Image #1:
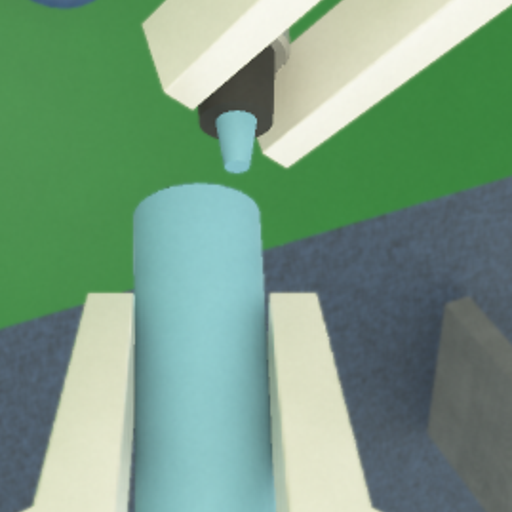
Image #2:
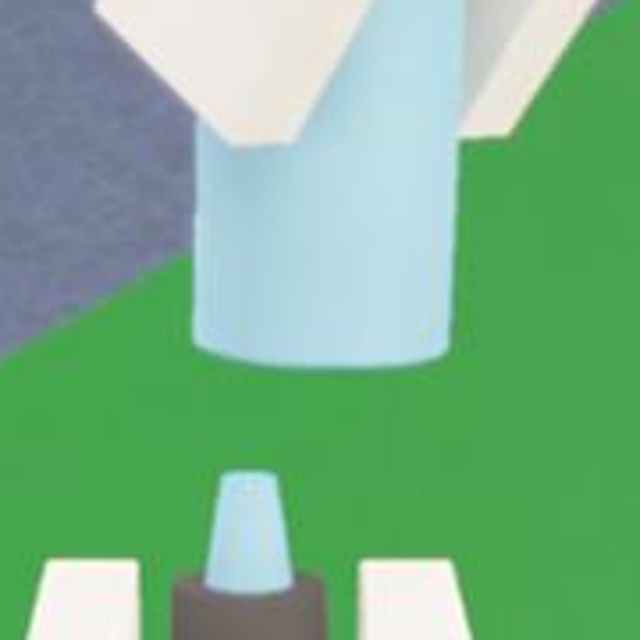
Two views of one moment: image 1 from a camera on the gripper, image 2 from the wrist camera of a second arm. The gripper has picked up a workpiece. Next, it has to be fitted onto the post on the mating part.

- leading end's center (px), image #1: [196, 215]
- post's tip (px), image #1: [237, 166]
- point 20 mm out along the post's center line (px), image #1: [240, 317]
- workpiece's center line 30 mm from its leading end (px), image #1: [203, 454]
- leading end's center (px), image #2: [320, 346]
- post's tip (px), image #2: [248, 477]
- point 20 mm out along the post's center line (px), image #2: [248, 129]
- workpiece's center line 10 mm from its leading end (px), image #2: [326, 175]
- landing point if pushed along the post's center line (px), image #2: [319, 468]
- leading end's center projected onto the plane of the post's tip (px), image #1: [196, 161]

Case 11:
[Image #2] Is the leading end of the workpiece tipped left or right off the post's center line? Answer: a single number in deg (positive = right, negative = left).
-2

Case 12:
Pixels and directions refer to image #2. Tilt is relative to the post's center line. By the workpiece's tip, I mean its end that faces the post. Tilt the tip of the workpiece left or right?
Right

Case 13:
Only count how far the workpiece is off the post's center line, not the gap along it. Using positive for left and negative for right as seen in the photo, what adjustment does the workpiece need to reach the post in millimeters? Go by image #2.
+4 mm

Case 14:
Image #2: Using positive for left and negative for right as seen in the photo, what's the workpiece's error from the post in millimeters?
-4 mm

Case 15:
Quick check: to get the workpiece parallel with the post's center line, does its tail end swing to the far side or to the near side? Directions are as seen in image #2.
far side

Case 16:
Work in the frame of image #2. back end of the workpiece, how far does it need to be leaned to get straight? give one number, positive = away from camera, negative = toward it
+3°

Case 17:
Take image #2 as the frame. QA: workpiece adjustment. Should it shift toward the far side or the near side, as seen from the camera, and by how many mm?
Near side, 3 mm
